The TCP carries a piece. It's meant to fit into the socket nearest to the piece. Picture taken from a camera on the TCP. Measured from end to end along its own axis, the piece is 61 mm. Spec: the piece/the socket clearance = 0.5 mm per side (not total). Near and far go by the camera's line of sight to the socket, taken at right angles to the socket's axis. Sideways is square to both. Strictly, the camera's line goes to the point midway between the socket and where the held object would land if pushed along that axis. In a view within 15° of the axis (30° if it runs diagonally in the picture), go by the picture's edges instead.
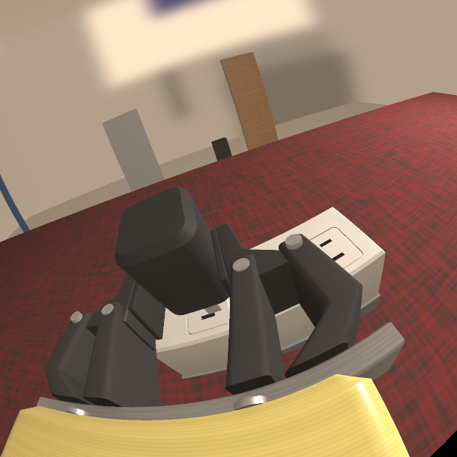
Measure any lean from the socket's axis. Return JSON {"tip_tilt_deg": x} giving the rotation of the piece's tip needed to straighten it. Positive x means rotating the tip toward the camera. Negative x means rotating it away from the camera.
{"tip_tilt_deg": 11}

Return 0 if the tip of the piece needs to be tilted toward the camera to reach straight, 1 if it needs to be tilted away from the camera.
0

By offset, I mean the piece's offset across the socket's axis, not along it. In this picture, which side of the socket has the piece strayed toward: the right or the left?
It has strayed toward the right.

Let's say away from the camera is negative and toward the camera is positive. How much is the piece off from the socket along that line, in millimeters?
+3.3 mm

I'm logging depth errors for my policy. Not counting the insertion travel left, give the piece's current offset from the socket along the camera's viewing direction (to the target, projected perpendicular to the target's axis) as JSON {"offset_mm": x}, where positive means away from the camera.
{"offset_mm": -3.3}

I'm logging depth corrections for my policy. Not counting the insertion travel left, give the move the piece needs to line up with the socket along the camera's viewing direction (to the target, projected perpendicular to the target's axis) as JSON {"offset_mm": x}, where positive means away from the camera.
{"offset_mm": 3.3}
